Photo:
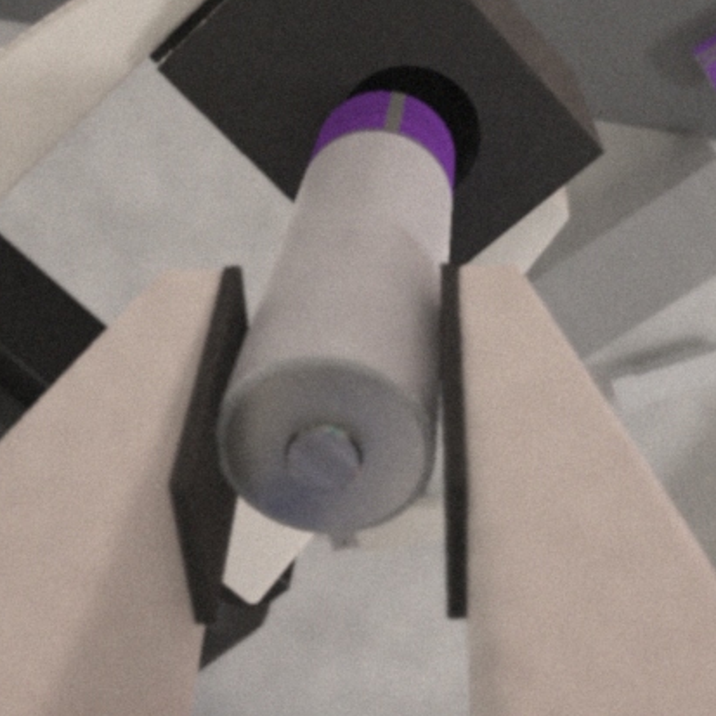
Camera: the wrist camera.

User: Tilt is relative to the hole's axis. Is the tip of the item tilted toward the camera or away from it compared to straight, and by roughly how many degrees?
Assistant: Toward the camera, 2.6°
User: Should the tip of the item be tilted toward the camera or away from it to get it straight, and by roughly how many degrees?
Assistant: Away from the camera, 2.6°
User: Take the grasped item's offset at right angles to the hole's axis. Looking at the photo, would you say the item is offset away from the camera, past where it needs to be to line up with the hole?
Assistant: Yes
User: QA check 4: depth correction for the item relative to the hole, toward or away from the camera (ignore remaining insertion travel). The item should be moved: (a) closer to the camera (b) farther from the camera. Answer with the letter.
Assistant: a
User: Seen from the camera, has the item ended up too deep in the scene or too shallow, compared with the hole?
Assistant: Too deep
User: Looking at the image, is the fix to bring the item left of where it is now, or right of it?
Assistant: The fix is to bring it right.
